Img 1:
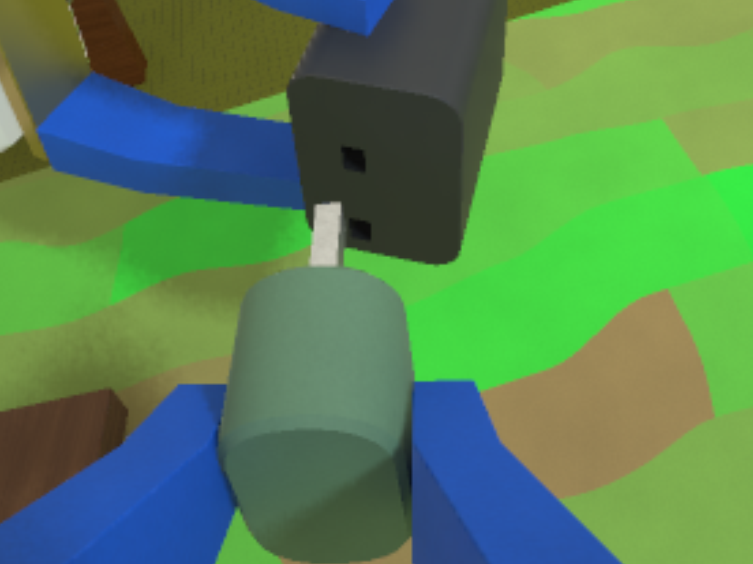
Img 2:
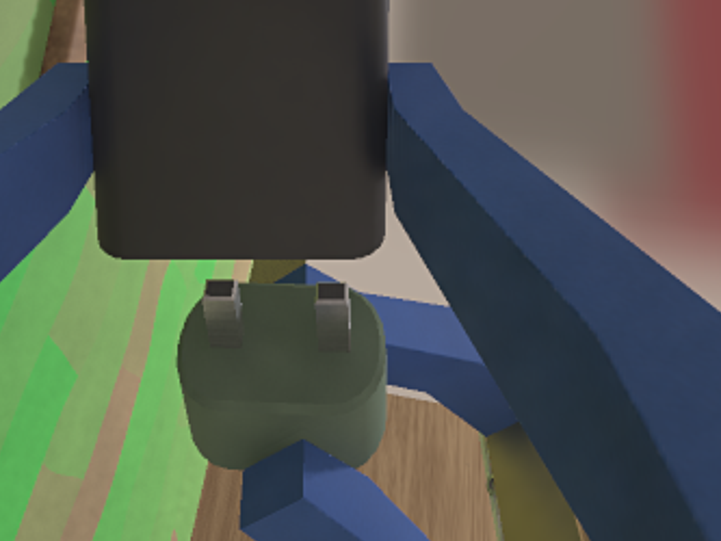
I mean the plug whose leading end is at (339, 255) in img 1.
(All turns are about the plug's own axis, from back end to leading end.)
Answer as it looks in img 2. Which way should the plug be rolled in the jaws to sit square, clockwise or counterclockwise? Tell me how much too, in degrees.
Counterclockwise, 4°

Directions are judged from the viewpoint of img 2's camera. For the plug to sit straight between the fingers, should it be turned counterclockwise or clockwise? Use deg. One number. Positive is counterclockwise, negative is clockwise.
4

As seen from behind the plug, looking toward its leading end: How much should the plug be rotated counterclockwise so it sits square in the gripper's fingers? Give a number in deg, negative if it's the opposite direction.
-4

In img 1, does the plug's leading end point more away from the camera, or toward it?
Away

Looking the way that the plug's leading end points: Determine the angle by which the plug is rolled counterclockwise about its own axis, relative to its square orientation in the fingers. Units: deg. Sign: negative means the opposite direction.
4
